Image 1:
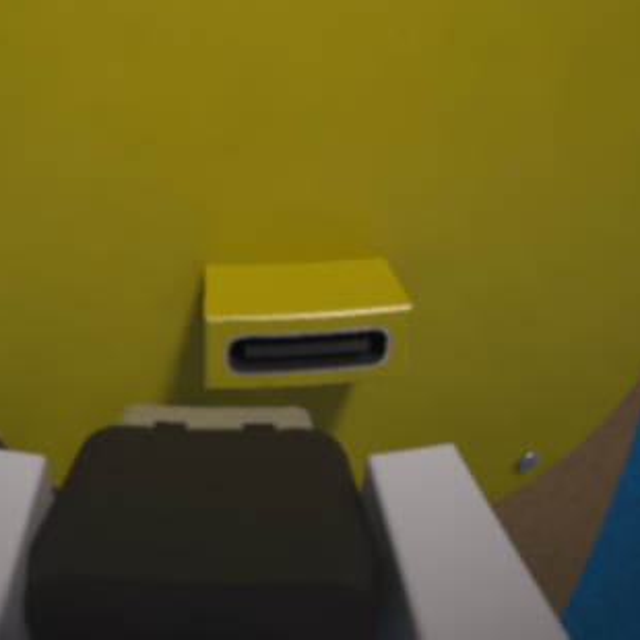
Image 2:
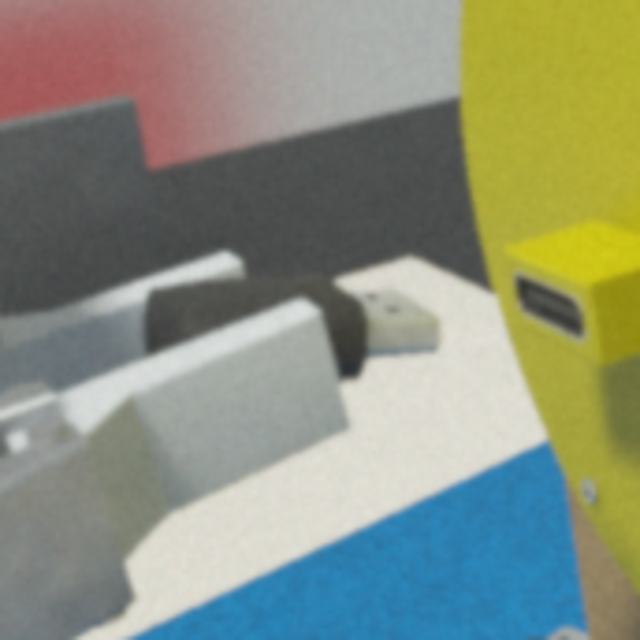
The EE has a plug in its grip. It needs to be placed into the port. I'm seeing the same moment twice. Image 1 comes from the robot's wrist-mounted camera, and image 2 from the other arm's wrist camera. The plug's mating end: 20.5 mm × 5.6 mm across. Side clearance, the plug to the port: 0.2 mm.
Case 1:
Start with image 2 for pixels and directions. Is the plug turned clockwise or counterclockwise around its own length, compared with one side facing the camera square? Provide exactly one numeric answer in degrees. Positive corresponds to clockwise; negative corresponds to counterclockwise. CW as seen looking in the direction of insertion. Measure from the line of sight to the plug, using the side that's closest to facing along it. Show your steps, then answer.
Across its tip, its midline runs from x=414, y=338 to x=416, y=300
Square to the camera, that would run from x=416, y=339 to x=414, y=300
So it's rolled about 14° clockwise
Final answer: 14

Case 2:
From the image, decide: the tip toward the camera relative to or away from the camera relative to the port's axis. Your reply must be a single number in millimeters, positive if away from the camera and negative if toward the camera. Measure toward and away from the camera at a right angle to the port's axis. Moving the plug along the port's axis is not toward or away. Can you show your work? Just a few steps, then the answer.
Image 2: tip at x=415, y=319, port at x=548, y=305
Image 1: tip at x=215, y=427, port at x=309, y=352
Let g be the gap along the axis, d the offset away from image 2's camera, and s the offset downward in image 2
s ≈ -3.9 mm
In image 2 it looks 18.9 mm out along the axis: 0.92 g + 0.4 d = 18.9
In image 1 it looks -12.0 mm across the axis (right is positive): -1.0 d + 0.09 s = -12.0
Solving: g = 15.5 mm, d = 11.6 mm
Final answer: 11.6

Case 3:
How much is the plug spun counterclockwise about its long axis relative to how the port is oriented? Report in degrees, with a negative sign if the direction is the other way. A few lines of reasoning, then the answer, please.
Across its tip, its midline runs from x=414, y=338 to x=416, y=300
Matched to the port, that would run from x=414, y=338 to x=416, y=300
So it's rolled about 0°
Final answer: 0
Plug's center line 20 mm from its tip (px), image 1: x=208, y=522
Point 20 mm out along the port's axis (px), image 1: x=333, y=445
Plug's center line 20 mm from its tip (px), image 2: x=277, y=329
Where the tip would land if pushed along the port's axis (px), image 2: x=511, y=289
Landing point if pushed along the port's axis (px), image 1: x=214, y=356
